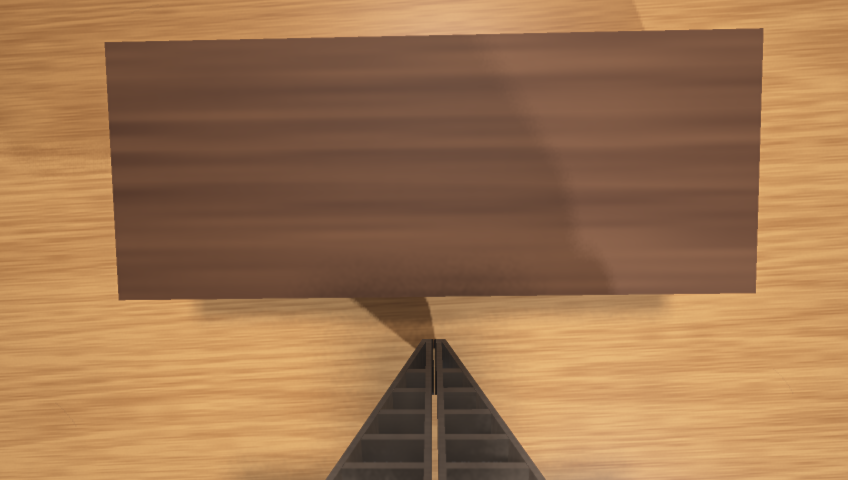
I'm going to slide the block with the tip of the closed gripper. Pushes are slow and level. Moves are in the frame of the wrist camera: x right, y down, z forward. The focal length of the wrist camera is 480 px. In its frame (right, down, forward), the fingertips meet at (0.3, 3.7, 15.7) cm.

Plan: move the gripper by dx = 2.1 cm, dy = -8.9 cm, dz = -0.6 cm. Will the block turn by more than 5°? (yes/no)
yes
